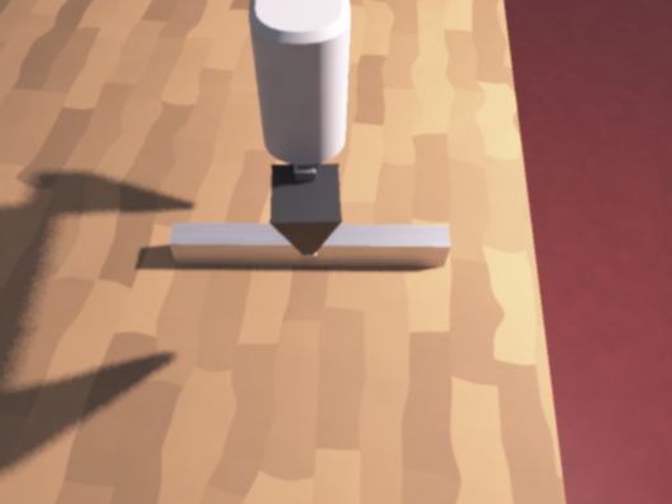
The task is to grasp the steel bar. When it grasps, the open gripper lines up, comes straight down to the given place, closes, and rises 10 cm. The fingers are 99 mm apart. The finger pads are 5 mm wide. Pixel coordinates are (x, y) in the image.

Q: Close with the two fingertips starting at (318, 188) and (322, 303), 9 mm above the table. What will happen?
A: It's held firmly, and lifts cleanly.
